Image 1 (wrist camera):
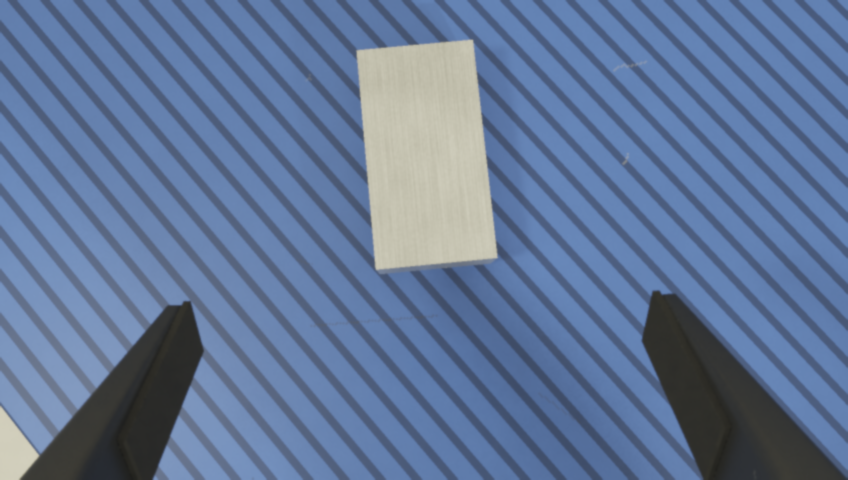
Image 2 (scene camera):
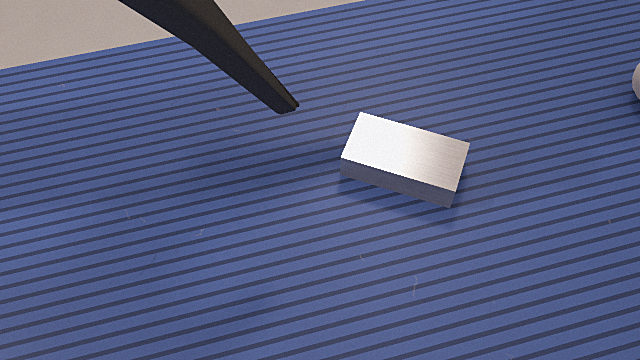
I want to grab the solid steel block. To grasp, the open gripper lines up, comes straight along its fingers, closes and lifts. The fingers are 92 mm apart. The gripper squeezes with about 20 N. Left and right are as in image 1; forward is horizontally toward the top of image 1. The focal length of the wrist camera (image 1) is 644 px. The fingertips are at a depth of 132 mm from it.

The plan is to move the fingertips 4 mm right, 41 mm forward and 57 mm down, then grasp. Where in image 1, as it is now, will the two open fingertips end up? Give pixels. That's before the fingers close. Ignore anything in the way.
(283, 186) and (589, 179)

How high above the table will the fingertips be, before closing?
24 mm

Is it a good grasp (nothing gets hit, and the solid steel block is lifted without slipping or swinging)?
No.

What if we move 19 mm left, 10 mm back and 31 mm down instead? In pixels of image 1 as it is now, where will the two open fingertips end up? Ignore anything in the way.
(163, 364) and (529, 356)
